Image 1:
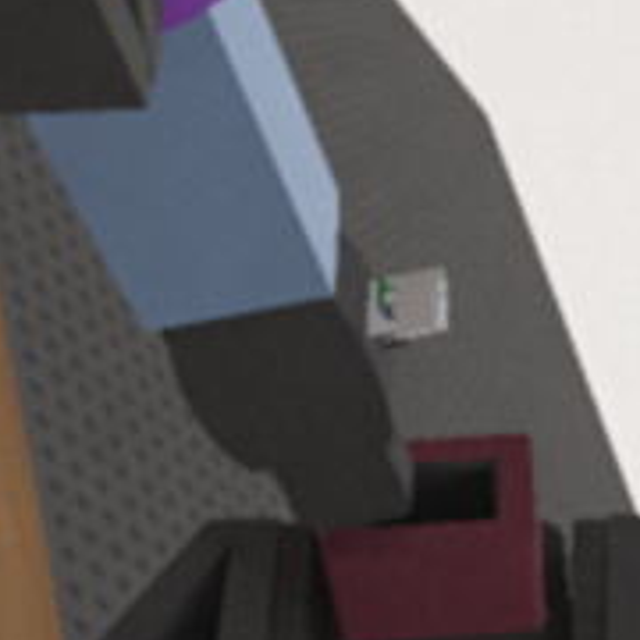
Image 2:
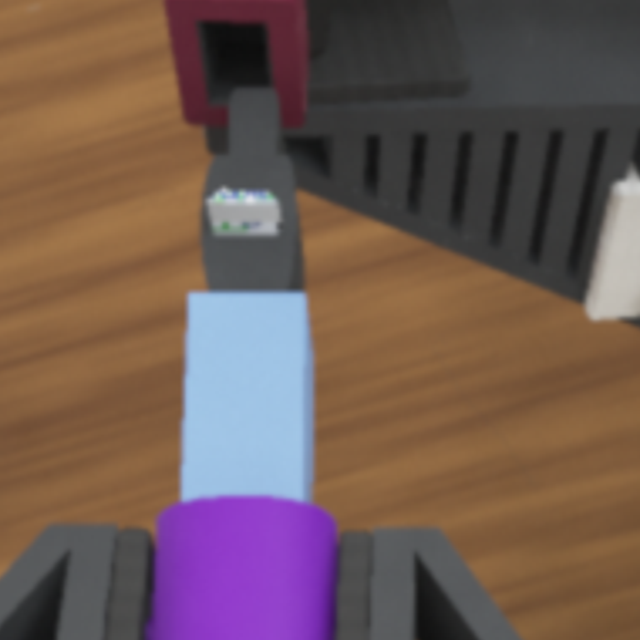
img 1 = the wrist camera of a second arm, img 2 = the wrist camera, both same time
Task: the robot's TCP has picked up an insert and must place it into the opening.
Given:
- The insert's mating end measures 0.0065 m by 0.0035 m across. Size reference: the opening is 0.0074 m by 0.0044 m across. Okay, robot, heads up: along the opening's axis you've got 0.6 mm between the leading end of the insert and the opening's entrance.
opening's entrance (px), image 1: (429, 493)
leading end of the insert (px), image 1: (362, 505)
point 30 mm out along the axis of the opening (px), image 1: (353, 36)
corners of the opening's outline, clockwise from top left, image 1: (366, 471), (491, 462), (493, 515), (364, 524)
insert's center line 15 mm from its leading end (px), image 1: (270, 313)
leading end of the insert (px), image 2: (258, 110)
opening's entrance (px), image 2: (237, 65)
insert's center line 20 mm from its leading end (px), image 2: (253, 344)
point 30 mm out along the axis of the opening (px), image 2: (208, 392)
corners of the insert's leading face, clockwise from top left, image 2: (235, 87), (274, 87), (280, 131), (243, 131)
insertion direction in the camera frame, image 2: [-0.04, -0.86, 0.51]
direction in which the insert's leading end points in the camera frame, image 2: [-0.05, -0.93, 0.35]
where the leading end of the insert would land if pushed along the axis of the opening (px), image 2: (258, 104)
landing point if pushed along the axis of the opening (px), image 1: (364, 513)

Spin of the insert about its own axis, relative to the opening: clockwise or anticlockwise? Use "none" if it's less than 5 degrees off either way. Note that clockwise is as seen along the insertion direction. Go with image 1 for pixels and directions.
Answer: none

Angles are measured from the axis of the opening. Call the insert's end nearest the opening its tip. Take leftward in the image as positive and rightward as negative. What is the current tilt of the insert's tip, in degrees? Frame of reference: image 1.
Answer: -10°

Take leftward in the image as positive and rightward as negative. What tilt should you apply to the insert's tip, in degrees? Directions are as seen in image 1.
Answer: 10°
